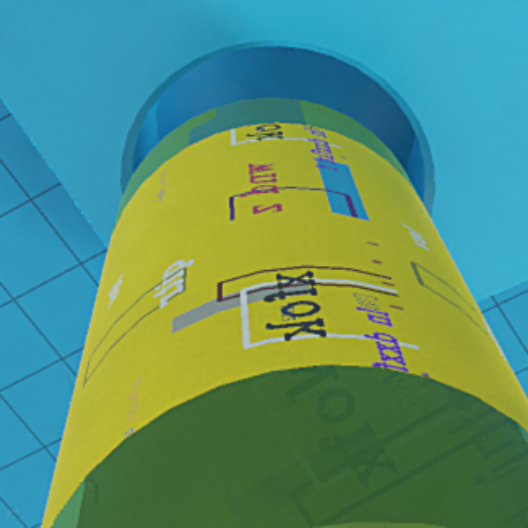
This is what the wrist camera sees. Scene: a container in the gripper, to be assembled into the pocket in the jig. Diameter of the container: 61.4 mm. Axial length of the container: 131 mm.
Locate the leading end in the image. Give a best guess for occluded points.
[269, 243]
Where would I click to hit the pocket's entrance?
[277, 187]
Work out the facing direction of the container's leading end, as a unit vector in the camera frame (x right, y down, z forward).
[-0.11, -0.21, 0.97]
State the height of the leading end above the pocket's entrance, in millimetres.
15 mm
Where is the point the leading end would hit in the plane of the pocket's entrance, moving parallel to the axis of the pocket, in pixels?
[274, 205]
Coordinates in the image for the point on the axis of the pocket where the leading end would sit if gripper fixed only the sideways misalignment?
[273, 224]
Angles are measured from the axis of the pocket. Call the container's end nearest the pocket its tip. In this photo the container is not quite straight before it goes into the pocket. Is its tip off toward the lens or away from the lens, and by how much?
Away from the lens, 10°
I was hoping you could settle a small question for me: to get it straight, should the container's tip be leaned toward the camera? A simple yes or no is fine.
Yes
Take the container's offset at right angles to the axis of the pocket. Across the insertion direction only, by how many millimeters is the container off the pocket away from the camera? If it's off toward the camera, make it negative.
+5 mm
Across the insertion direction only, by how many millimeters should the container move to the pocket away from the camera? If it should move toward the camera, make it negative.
-5 mm
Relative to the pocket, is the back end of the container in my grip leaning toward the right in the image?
Yes
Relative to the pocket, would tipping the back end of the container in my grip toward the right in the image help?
No
